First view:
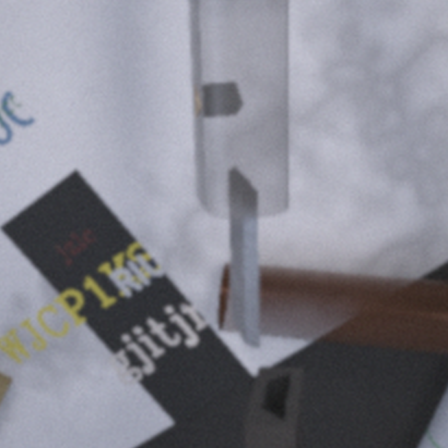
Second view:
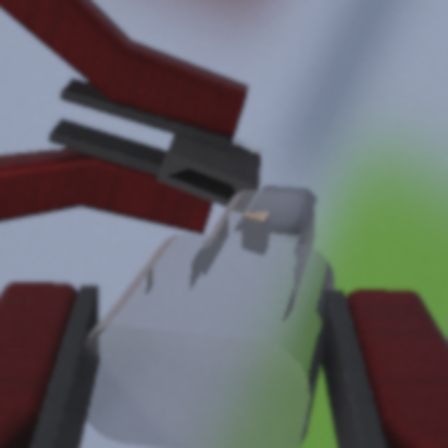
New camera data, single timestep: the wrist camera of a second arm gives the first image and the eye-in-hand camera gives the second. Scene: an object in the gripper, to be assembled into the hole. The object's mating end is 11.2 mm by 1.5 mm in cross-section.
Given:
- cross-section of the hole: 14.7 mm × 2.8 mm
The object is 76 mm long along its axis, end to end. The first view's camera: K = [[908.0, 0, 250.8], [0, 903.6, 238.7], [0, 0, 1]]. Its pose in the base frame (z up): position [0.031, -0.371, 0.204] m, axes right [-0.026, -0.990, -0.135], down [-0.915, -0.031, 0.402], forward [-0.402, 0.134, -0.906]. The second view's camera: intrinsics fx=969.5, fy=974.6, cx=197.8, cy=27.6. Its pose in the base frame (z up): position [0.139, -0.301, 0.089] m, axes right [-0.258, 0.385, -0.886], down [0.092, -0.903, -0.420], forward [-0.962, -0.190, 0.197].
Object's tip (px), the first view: (243, 331)
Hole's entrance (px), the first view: (276, 394)
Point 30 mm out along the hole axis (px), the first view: (277, 150)
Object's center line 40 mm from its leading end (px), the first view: (237, 35)
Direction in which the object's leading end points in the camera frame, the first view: [0.02, 0.93, 0.36]
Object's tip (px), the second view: (286, 190)
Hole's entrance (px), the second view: (207, 183)
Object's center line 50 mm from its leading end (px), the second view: (236, 297)
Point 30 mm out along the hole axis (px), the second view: (193, 247)
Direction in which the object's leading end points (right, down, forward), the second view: [0.22, -0.11, 0.97]
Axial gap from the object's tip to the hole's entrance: 3.3 mm
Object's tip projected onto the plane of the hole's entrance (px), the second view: (286, 184)
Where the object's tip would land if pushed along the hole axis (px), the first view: (243, 354)
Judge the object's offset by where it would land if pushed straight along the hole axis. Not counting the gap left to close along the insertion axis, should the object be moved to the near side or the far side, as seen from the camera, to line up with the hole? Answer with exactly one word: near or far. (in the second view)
far
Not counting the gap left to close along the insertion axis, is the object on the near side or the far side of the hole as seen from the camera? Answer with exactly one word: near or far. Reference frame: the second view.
near
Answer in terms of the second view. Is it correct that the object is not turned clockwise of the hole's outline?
Yes
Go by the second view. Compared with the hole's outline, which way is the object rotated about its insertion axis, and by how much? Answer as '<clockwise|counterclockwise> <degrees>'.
counterclockwise 20.4
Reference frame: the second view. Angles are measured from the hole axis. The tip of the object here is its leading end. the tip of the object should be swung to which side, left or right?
left
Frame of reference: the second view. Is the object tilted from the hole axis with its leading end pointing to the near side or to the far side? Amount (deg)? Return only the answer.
Far side, 2.3°
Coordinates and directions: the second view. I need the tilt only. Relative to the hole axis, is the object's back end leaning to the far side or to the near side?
Near side
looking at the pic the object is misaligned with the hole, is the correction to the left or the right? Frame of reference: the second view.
to the left
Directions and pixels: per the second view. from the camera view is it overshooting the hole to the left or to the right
to the right
